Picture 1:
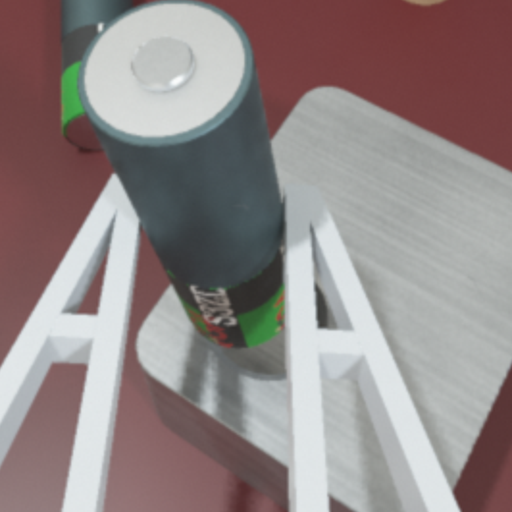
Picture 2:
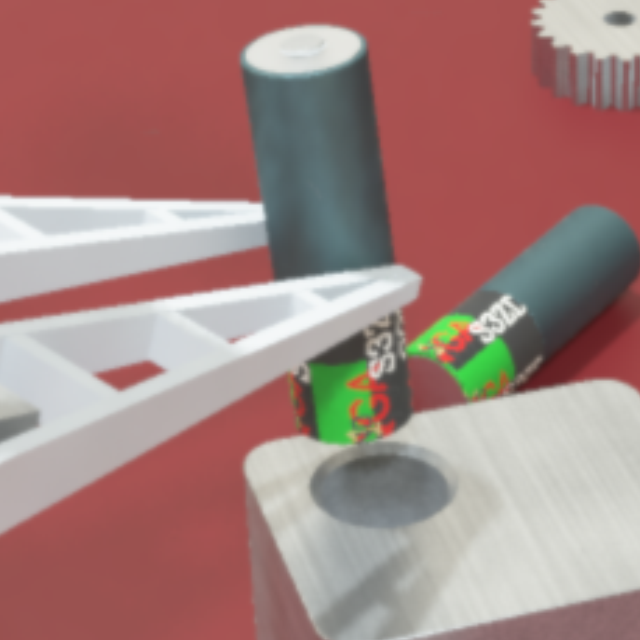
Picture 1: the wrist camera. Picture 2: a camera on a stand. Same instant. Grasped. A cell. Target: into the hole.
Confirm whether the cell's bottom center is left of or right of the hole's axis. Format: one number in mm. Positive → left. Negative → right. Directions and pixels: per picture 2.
5
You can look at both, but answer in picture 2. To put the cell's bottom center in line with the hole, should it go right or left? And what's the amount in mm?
right, 5 mm
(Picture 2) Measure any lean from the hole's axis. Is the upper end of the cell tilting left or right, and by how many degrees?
Left, 5 degrees
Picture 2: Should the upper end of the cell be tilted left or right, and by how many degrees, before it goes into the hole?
Right, 5 degrees
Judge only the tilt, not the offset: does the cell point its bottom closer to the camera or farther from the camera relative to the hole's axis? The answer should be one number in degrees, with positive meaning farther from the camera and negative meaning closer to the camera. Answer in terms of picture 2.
-5
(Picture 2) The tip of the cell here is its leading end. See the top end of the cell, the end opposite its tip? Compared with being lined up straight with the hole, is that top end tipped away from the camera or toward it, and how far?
Away from the camera, 5 degrees.
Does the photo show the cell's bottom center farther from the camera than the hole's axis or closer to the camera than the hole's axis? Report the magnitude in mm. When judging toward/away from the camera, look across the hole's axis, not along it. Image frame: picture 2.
farther, 3 mm
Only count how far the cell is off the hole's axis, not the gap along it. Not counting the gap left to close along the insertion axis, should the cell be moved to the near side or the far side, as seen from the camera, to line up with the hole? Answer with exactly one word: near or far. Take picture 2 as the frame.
near
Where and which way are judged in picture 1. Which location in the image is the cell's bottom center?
x=240, y=291
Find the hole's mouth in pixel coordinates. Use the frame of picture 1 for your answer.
x=268, y=311
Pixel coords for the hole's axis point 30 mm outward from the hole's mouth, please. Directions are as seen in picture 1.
x=271, y=247
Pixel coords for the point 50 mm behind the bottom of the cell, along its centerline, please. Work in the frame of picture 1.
x=193, y=153
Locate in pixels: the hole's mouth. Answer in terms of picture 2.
x=384, y=484
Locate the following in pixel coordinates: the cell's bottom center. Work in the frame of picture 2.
x=355, y=416
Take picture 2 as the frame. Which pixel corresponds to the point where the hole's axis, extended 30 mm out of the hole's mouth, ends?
x=378, y=343
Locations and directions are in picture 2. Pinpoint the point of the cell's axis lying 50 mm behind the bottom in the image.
x=318, y=159
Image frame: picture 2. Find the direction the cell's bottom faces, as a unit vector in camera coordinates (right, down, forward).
[0.06, 0.85, 0.52]
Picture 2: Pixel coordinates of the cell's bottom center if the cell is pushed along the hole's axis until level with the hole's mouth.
x=357, y=475
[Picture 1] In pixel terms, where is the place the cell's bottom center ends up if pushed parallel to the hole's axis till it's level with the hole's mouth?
x=241, y=316
